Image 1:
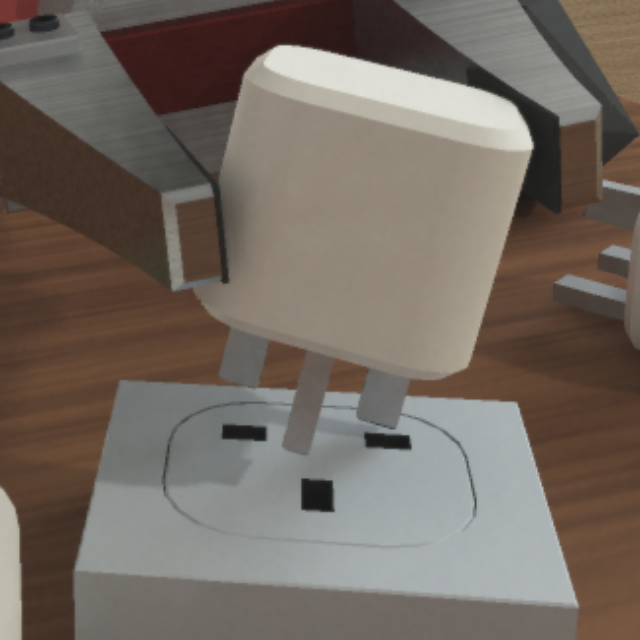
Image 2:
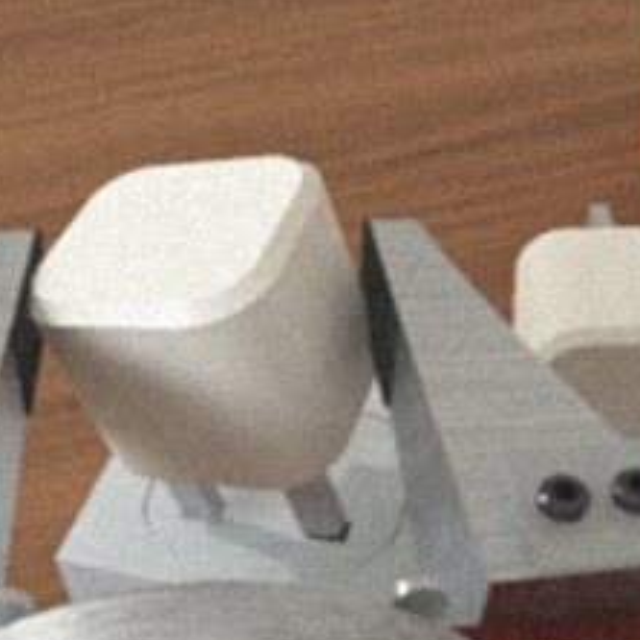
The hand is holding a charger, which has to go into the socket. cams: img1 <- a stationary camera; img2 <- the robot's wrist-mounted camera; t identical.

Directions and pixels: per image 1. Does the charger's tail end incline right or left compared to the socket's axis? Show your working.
Tip at (301, 423)
50 mm back along its center line: (385, 108)
If it were straight, that would be at (313, 106)
The difference has a component of 72.6 px right
At about 7.18 px/mm, that's 72.6 / 7.18 = 10.1 mm
Its tail end leans asin(10.1 / 50) = 12° that way, so its tip points left
Final answer: Right
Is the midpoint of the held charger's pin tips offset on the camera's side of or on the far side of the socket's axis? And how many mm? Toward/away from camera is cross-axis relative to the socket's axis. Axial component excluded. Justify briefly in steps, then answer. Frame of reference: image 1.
Image 1: tip at (301, 423), socket at (316, 468)
Image 2: tip at (285, 476), socket at (280, 480)
Let g be the gap along the axis, d the offset away from image 1's camera, and s the offset to the right in image 1
s ≈ -2.5 mm
In image 1 it looks 6.4 mm out along the axis: 0.86 g + 0.5 d = 6.4
In image 2 it looks 0.6 mm out along the axis: 0.69 g - 0.66 d + 0.28 s = 0.6
Solving: g = 5.3 mm, d = 3.6 mm
Final answer: Far side, 3.6 mm
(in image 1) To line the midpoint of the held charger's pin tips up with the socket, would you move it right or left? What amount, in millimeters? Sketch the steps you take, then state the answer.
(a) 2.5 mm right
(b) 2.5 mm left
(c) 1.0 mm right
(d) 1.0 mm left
Tip at (301, 423), socket at (316, 468)
Gap along the axis ≈ 5.4 mm
Pushed straight in, it lands at (300, 455)
Its miss has a component of 17.1 px left
Scale that way ≈ 6.73 px/mm
Offset = 17.1 / 6.73 = 2.5 mm
Final answer: a
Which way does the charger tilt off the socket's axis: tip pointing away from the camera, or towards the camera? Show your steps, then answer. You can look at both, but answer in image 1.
If it were straight, the charger would be seen about 61° from end-on
It's seen about 67° from end-on
Its tail end leans 67 - 61 = 6° away from the camera, so its tip points towards the camera
Final answer: Towards
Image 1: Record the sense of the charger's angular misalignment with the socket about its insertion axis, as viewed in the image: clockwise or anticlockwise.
clockwise
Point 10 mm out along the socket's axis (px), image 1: (319, 408)
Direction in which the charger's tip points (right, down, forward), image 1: [-0.20, 0.95, 0.24]
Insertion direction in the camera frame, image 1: [0.01, 0.95, 0.30]
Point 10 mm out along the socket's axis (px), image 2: (275, 440)
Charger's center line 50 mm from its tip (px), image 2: (174, 247)
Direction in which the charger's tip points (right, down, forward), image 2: [0.38, 0.78, 0.49]
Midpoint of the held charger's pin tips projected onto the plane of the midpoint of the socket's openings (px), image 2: (288, 497)
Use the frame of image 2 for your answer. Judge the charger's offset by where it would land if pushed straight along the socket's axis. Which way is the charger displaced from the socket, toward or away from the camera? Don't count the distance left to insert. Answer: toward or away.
toward
